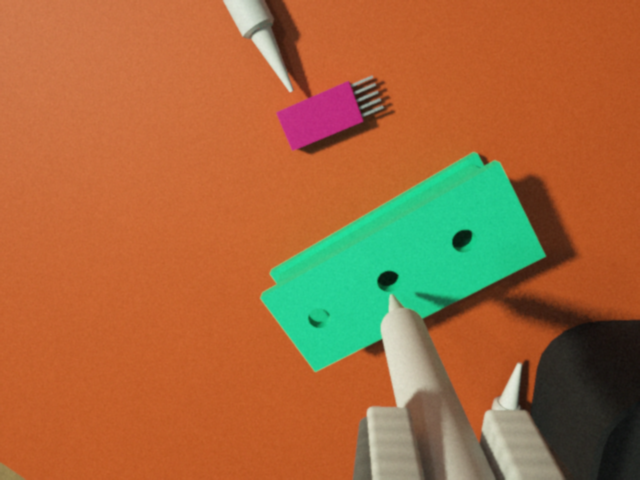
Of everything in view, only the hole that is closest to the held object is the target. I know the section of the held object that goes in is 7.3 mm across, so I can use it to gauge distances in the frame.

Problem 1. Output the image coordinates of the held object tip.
[392, 296]
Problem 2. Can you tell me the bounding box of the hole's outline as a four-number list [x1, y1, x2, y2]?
[377, 270, 400, 291]
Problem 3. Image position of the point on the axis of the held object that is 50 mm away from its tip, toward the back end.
[425, 397]
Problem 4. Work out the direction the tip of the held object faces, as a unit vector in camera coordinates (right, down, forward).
[0.05, -0.25, 0.97]
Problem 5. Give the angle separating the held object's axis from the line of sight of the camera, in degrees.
23°
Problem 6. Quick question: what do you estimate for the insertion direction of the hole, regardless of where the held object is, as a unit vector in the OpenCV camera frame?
[0.04, -0.33, 0.94]
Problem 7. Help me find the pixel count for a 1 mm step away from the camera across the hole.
2.7
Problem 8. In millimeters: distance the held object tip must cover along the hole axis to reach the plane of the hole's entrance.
9 mm
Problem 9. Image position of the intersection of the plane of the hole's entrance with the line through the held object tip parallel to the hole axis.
[388, 283]
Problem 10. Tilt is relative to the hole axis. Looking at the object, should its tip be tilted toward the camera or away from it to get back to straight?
toward
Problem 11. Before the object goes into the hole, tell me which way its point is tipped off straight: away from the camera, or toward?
Away
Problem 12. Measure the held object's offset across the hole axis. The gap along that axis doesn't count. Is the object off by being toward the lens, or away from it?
Away from the lens, 1 mm.
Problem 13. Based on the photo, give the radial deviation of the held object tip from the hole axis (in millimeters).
1 mm
